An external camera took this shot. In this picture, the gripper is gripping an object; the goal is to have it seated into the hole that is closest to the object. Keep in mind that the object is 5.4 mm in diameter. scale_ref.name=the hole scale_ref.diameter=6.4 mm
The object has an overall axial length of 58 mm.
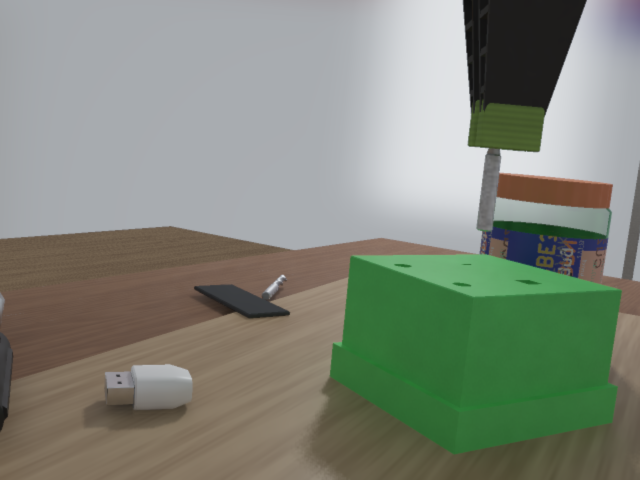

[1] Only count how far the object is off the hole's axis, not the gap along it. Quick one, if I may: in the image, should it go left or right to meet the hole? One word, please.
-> left

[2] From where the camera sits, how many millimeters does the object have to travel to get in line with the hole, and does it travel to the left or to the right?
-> 5.1 mm, to the left
